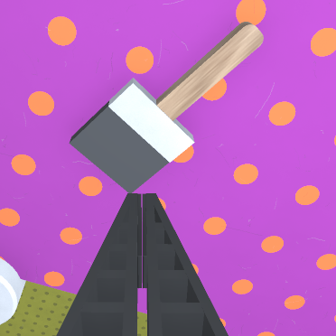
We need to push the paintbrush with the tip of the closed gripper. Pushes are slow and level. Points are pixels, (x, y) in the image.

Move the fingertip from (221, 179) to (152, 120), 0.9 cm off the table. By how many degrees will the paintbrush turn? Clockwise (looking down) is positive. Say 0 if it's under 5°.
0
